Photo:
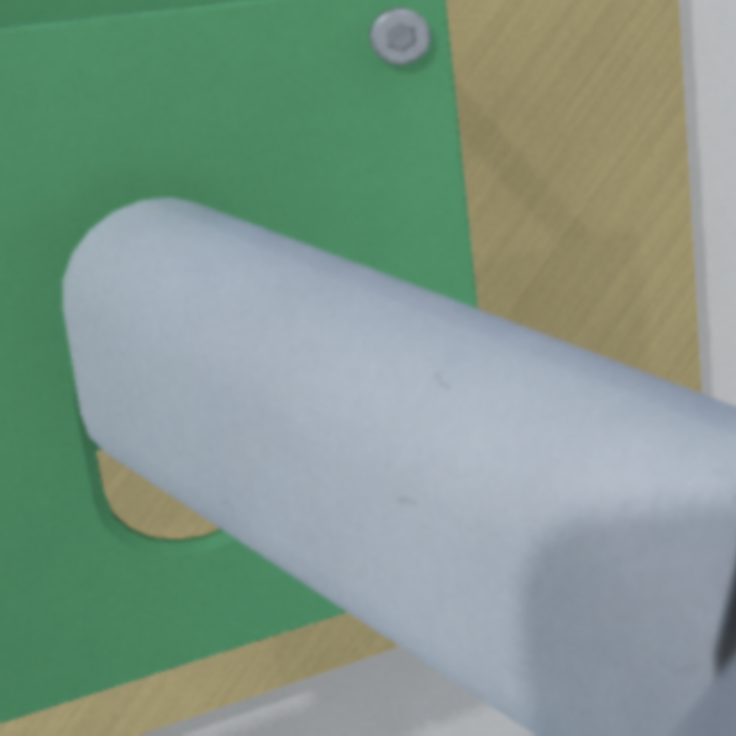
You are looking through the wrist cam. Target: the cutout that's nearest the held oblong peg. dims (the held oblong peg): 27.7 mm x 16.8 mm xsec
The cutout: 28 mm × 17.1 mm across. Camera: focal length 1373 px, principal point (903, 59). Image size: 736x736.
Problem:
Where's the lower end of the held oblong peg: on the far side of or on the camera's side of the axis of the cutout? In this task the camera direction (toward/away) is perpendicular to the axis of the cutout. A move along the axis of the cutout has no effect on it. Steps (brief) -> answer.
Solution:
Tip at (157, 328), cutout at (186, 429)
Gap along the axis ≈ 4.2 mm
Pushed straight in, it lands at (155, 313)
Its miss has a component of 120.4 px towards the camera
Scale that way ≈ 8.68 px/mm
Offset = 120.4 / 8.68 = 13.9 mm
Answer: camera's side
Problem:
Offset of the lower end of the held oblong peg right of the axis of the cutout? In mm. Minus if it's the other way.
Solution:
-1.3
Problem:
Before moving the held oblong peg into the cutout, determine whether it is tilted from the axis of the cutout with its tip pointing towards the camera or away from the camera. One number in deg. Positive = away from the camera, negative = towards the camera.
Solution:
2
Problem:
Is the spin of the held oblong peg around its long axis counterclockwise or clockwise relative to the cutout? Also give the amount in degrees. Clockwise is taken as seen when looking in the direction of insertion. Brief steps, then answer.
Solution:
Across its tip, its midline runs from (78, 355) to (230, 304)
Matched to the cutout, that would run from (78, 356) to (230, 303)
So it's rolled about 1° clockwise
Answer: clockwise, 1 degree
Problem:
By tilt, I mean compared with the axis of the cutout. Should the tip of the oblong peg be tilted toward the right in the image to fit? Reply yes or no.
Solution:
yes
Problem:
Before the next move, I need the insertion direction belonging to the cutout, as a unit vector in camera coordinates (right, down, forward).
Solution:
[-0.51, -0.22, 0.83]
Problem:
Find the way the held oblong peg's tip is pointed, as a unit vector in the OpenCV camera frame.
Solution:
[-0.79, -0.12, 0.60]
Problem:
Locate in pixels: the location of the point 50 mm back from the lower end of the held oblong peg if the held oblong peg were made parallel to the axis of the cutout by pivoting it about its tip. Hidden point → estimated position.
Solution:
(194, 596)
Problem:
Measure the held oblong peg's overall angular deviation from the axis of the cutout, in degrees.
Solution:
22 degrees
